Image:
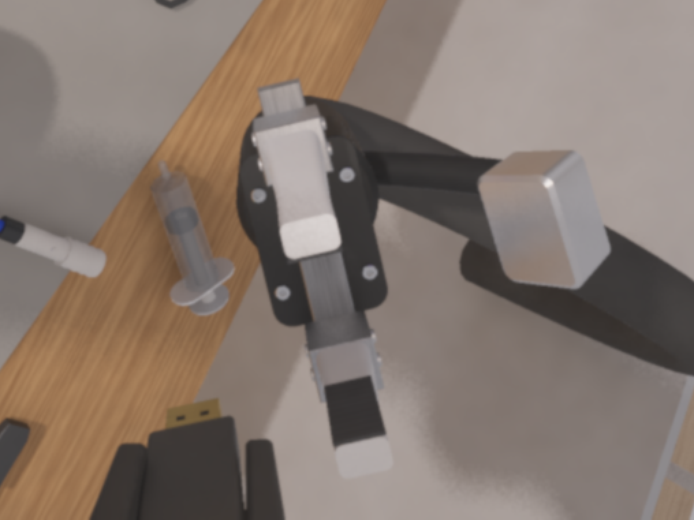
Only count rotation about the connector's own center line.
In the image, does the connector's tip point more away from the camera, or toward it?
away
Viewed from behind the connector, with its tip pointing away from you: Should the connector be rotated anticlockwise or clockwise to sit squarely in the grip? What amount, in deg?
clockwise, 9°
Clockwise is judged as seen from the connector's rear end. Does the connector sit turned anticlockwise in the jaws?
yes
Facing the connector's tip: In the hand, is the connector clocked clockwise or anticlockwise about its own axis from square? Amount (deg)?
clockwise, 9°
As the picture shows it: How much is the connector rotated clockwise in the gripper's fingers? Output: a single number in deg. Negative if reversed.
-9
